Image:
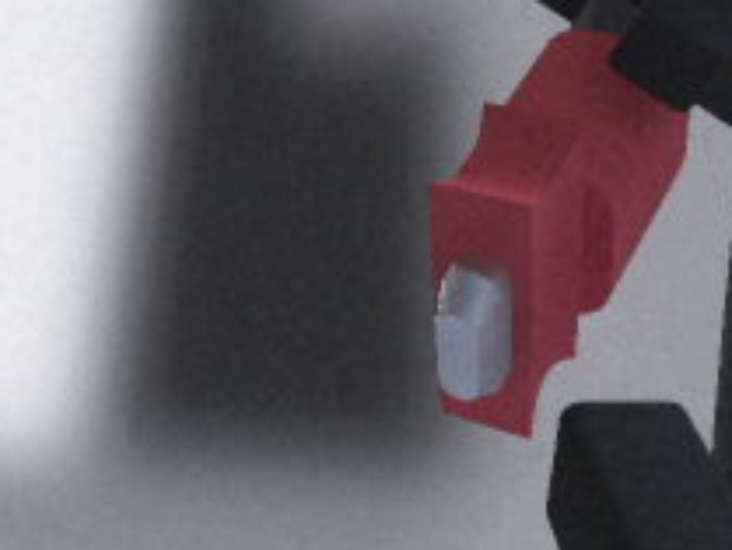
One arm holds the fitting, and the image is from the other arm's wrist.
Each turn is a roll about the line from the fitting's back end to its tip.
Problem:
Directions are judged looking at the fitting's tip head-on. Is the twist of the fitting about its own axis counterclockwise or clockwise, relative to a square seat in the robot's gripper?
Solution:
Counterclockwise
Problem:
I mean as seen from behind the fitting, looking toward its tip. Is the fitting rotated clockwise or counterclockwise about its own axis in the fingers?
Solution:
Clockwise
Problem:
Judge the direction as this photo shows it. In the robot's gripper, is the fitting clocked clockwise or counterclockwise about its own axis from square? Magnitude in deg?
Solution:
Counterclockwise, 28 degrees
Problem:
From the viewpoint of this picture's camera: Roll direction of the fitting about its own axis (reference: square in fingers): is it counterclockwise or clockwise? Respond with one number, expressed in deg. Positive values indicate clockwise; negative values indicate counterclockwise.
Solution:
-28
